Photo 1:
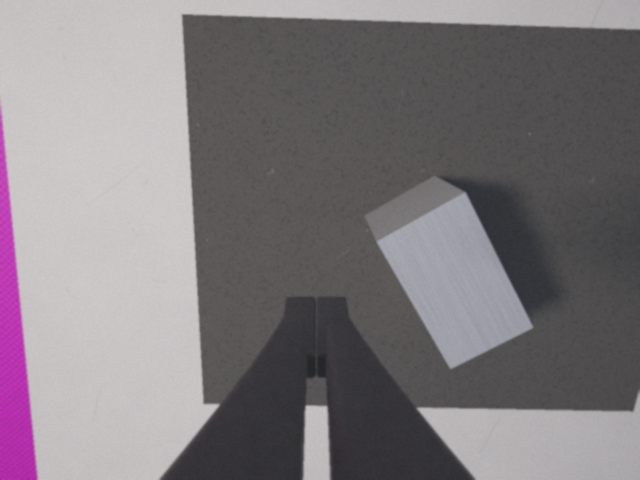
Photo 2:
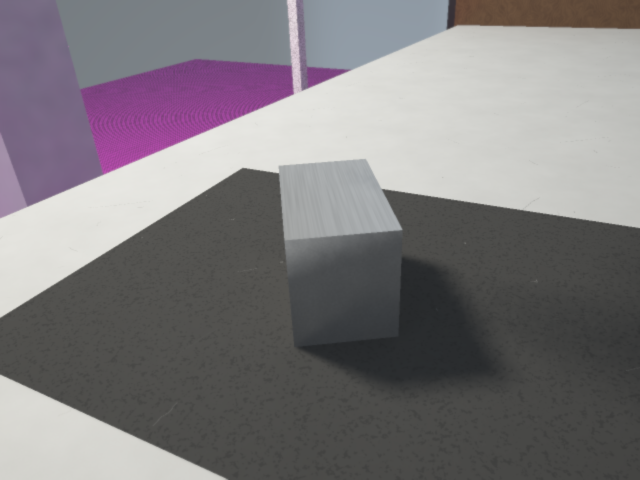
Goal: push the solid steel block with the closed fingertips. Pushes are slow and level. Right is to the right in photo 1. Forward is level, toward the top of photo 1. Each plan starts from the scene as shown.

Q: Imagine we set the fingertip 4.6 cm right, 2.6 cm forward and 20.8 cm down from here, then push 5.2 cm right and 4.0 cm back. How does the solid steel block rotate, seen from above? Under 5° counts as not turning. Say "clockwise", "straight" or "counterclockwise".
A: clockwise

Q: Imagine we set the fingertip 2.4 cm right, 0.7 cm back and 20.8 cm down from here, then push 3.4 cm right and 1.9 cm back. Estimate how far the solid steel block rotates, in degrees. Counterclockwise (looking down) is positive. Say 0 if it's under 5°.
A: 0

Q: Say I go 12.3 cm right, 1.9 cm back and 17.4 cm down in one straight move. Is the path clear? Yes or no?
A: No

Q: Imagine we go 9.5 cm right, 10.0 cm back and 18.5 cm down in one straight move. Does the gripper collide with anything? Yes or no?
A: Yes

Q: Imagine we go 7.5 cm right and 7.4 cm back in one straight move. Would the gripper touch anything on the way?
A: No
